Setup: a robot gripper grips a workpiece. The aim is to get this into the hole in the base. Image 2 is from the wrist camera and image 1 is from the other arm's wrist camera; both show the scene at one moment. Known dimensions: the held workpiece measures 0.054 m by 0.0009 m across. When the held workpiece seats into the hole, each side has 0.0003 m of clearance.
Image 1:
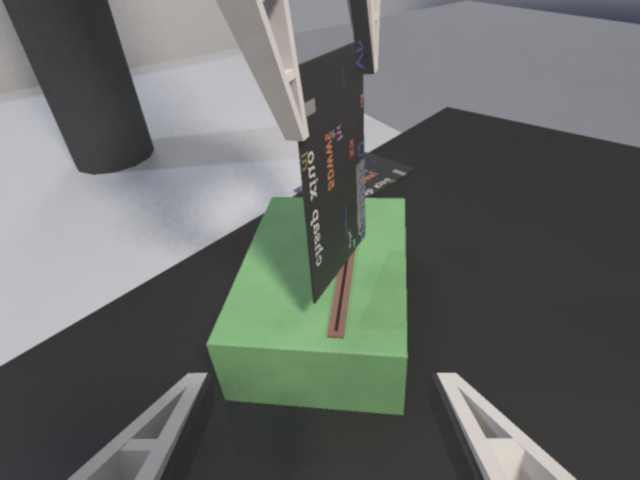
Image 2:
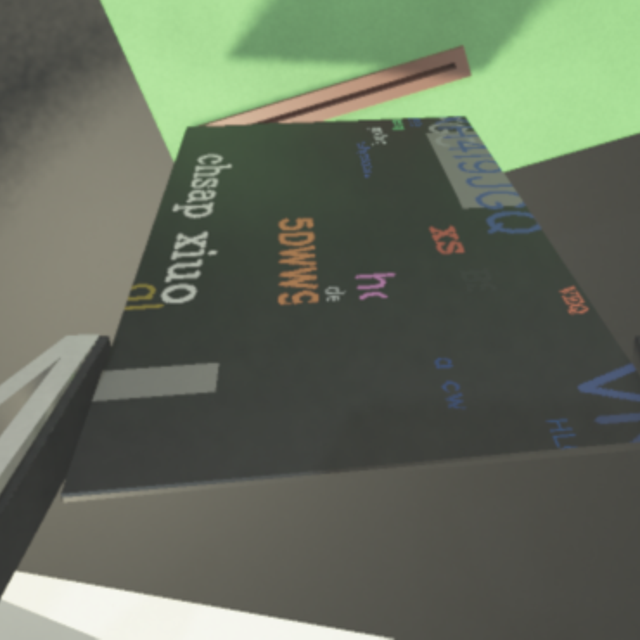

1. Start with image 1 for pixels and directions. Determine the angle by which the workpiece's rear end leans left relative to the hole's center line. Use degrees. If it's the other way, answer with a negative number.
0
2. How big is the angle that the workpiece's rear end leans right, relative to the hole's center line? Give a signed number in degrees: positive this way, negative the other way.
0
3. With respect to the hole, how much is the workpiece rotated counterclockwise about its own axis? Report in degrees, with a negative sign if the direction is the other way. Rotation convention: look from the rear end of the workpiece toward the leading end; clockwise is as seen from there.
-17
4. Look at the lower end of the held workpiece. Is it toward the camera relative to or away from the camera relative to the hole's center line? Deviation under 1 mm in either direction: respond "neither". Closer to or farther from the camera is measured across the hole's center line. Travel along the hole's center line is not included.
neither
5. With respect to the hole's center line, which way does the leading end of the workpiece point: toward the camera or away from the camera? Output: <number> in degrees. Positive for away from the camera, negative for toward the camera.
-5
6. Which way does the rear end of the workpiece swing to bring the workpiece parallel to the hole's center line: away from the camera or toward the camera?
toward
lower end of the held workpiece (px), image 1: (342, 266)
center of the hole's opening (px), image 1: (342, 284)
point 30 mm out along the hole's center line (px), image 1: (339, 229)
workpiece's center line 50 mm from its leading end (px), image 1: (336, 155)
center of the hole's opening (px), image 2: (329, 103)
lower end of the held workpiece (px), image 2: (328, 122)
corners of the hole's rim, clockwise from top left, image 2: (207, 136), (451, 63), (453, 69), (210, 142)
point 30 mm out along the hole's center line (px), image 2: (325, 166)
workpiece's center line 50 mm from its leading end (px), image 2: (350, 255)
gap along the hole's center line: 10 mm
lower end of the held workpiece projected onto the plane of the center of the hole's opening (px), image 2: (329, 103)
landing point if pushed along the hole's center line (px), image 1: (343, 284)
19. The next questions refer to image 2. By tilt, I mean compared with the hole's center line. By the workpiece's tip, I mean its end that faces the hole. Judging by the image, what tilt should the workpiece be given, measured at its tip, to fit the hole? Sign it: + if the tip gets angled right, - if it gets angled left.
4°
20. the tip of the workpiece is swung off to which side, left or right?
left
